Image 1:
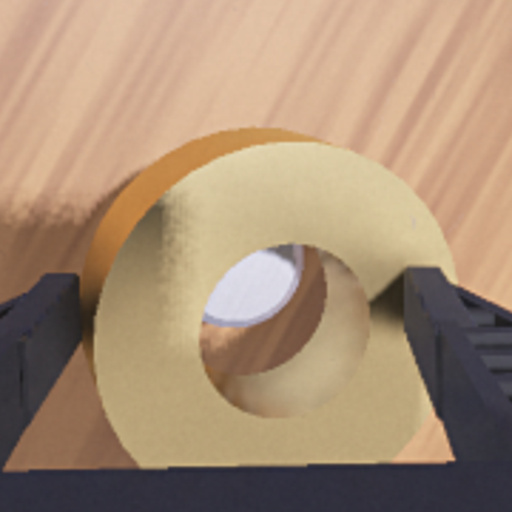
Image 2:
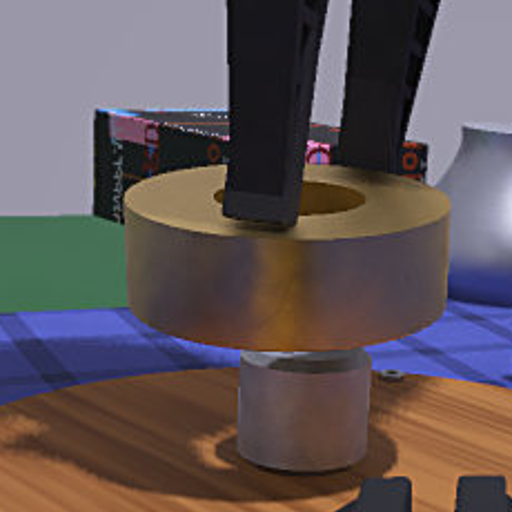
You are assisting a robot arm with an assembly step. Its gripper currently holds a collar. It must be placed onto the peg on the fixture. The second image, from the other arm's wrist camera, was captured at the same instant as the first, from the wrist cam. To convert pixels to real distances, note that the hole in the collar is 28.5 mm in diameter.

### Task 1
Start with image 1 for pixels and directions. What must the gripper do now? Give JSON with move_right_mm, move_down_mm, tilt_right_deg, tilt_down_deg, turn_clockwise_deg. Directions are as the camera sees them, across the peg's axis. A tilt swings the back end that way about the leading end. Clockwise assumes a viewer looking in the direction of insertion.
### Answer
{"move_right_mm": -0.7, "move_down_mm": -3.7, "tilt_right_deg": -6, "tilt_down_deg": 0, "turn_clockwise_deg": 0}

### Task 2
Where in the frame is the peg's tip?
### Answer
[238, 264]

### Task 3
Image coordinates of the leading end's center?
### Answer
[251, 297]

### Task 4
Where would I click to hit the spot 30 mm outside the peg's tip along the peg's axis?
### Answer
[272, 311]

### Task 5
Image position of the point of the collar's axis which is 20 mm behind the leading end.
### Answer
[287, 331]

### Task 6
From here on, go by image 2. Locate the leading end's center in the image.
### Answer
[289, 298]

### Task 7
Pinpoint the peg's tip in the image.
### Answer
[307, 345]

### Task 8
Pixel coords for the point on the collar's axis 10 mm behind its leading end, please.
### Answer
[290, 248]

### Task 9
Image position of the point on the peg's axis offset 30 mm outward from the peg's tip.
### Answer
[314, 192]

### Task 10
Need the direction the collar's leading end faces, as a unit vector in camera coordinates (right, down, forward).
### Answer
[-0.06, 0.95, 0.31]

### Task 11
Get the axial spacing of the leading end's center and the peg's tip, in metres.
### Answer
0.0090 m

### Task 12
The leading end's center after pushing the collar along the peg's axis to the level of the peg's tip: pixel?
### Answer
[287, 343]

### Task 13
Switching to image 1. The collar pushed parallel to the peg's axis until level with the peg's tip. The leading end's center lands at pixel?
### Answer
[242, 283]
